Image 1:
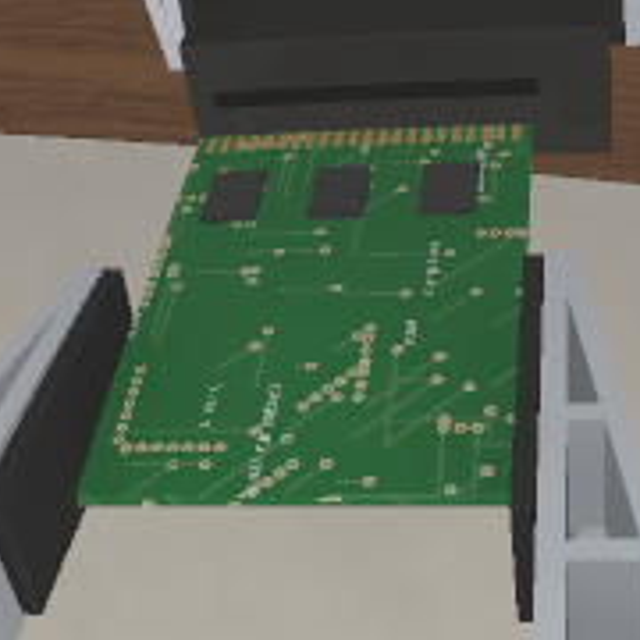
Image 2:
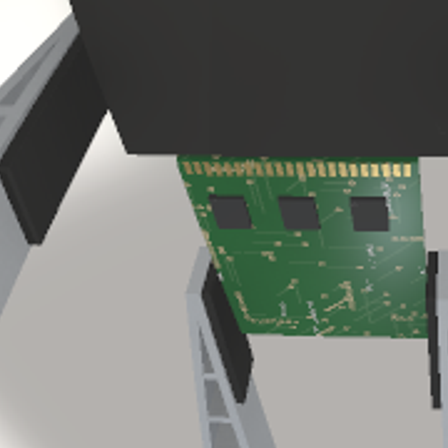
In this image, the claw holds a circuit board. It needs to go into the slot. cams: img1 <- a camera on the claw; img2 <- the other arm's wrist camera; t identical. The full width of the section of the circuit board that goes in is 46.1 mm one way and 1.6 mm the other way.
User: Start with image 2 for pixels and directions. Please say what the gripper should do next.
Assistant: It's lined up and straight, so push it straight in.
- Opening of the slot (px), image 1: (372, 92)
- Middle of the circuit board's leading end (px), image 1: (363, 133)
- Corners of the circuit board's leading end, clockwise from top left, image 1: (204, 136), (529, 123), (529, 133), (206, 146)
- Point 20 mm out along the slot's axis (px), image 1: (354, 174)
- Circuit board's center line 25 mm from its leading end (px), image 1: (338, 250)
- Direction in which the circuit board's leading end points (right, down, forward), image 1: [0.00, -0.70, 0.71]
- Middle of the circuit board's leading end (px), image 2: (294, 158)
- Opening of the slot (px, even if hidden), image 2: (285, 118)
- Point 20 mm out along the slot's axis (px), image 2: (301, 190)
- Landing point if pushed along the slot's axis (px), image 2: (285, 118)
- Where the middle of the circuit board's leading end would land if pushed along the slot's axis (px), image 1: (372, 92)
